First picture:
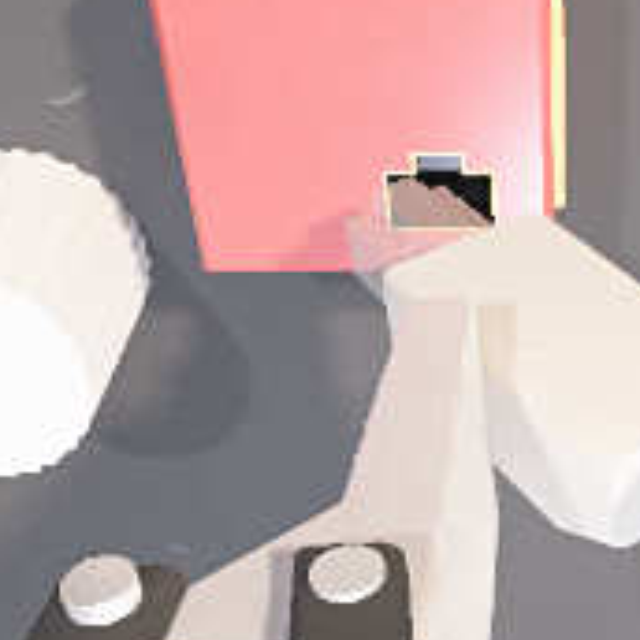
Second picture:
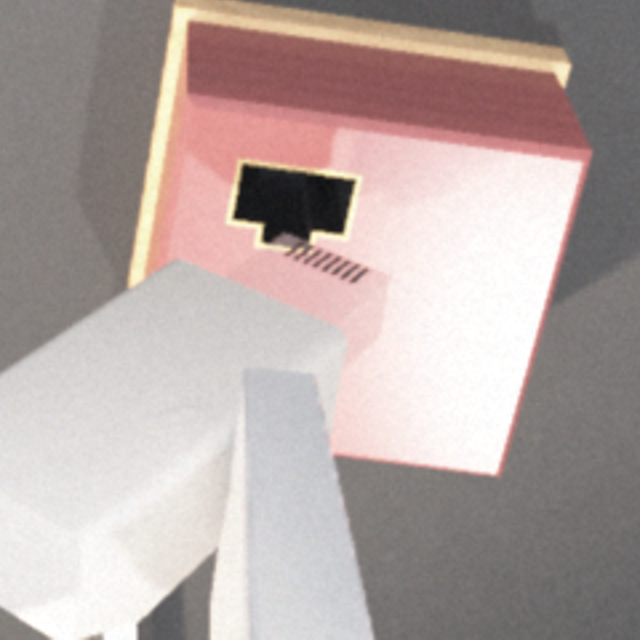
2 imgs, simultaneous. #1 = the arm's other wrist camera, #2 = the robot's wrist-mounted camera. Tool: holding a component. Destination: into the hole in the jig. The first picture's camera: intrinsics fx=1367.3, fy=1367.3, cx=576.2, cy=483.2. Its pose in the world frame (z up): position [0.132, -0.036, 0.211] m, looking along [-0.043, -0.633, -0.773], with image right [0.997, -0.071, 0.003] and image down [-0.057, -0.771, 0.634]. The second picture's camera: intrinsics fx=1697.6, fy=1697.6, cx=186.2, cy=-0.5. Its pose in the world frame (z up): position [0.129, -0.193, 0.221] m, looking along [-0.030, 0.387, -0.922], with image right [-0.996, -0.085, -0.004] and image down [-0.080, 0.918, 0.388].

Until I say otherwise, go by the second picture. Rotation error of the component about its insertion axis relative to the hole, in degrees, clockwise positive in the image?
-3

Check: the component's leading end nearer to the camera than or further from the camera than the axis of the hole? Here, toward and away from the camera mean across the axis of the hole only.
Further

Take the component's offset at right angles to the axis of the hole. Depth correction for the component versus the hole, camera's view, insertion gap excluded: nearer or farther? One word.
nearer

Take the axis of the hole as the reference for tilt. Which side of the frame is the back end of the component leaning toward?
Left

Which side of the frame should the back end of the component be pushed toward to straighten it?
Right

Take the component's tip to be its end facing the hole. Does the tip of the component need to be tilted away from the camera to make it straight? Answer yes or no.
no
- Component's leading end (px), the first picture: [397, 229]
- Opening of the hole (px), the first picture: [441, 201]
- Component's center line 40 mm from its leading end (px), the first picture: [613, 412]
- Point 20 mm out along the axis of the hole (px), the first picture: [426, 294]
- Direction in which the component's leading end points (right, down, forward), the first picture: [-0.56, -0.52, 0.65]
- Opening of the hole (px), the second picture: [293, 199]
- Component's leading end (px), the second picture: [333, 283]
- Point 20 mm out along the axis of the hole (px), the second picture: [305, 309]
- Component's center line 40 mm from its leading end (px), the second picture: [82, 480]
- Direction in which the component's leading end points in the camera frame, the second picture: [0.55, -0.25, 0.80]
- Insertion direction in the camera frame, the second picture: [0.00, -0.39, 0.92]
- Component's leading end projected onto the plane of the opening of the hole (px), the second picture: [325, 225]
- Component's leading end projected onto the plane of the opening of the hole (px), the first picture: [406, 181]
